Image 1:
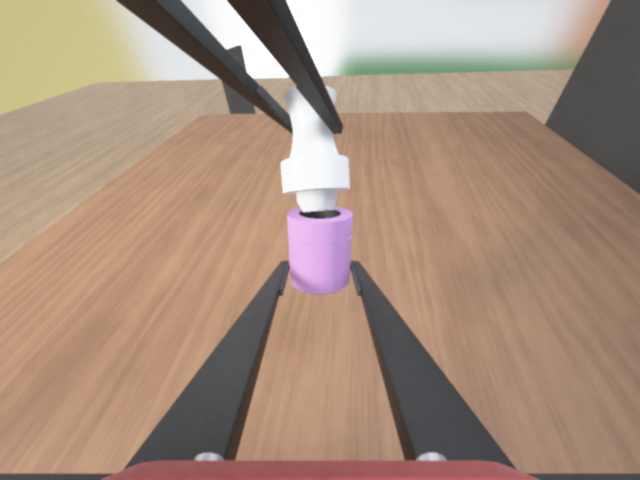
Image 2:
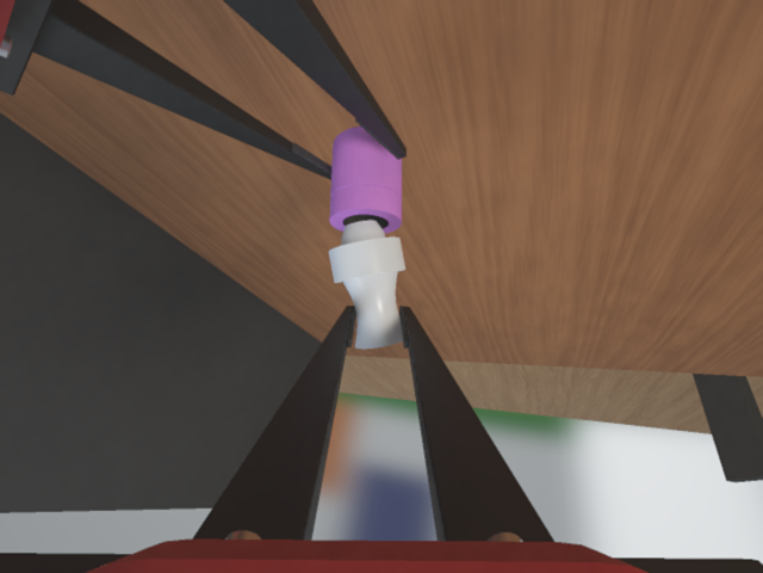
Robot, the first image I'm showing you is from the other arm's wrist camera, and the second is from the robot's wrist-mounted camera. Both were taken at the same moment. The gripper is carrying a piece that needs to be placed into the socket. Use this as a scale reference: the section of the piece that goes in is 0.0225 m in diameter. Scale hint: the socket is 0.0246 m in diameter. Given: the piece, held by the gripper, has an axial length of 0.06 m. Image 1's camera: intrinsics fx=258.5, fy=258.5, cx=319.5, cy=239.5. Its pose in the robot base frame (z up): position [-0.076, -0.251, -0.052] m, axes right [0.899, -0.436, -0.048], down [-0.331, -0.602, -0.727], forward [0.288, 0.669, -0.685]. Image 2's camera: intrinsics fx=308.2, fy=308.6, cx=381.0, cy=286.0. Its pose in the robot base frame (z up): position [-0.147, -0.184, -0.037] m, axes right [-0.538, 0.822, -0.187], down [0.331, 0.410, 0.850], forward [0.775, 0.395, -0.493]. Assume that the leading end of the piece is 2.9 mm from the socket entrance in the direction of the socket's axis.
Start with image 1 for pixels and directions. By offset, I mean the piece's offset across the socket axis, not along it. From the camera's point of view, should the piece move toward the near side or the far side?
Toward the far side.

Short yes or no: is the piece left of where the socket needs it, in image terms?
Yes

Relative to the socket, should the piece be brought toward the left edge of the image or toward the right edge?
It should be brought toward the right edge.

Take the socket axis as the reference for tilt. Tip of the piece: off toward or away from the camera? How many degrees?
Toward, 15°

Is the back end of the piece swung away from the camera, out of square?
Yes

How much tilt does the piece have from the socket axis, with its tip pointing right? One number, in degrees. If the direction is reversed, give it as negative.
4

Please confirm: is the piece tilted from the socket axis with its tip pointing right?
yes
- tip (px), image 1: [318, 210]
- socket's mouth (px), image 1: [320, 213]
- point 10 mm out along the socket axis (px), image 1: [320, 196]
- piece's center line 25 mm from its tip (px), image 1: [314, 165]
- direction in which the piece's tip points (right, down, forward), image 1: [0.07, 0.99, 0.10]
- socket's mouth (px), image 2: [365, 223]
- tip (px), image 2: [360, 224]
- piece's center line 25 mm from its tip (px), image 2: [369, 273]
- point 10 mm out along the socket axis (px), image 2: [365, 241]
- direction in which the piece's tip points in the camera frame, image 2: [-0.19, -0.98, -0.01]
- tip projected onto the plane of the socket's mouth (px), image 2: [360, 219]
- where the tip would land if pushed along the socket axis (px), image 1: [318, 215]
